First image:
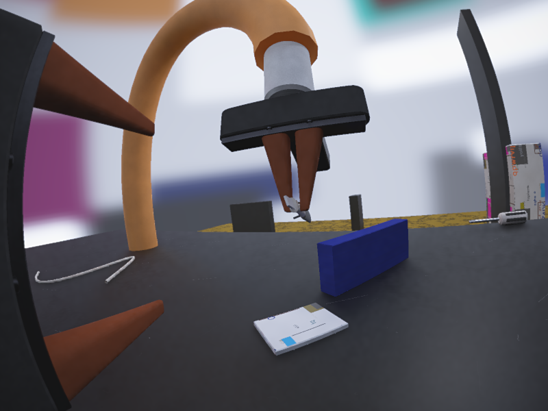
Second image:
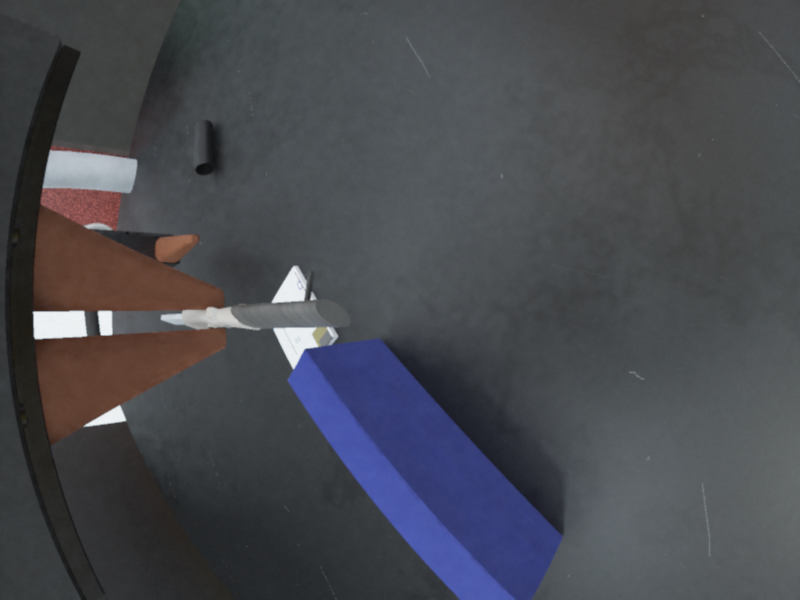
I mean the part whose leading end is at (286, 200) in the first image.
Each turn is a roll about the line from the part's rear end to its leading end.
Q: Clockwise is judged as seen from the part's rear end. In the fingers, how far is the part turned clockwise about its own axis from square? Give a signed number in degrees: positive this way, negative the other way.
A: 17
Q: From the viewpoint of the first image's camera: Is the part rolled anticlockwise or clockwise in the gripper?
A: anticlockwise
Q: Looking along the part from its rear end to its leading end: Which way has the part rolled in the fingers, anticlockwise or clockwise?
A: clockwise
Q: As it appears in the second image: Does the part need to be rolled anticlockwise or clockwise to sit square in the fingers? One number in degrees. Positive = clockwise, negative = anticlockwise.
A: -17
